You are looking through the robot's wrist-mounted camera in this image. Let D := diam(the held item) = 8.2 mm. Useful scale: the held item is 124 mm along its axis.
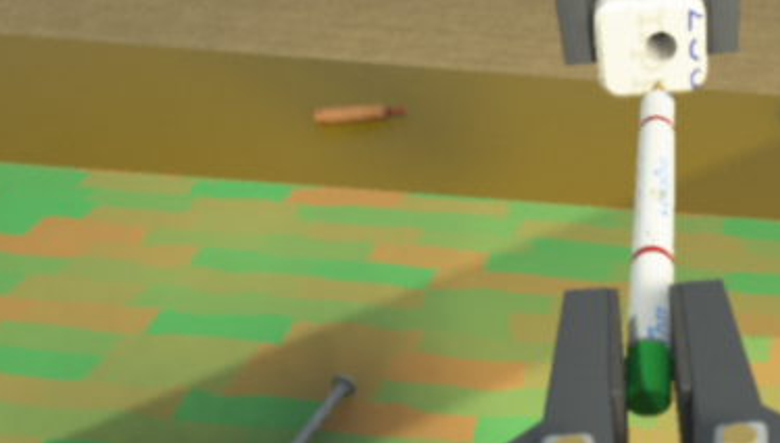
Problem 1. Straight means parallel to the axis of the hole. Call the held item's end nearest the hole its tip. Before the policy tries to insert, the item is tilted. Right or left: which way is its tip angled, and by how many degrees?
Right, 4 degrees
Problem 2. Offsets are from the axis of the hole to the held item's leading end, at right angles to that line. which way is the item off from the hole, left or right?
left
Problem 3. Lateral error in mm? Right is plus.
-1.8 mm
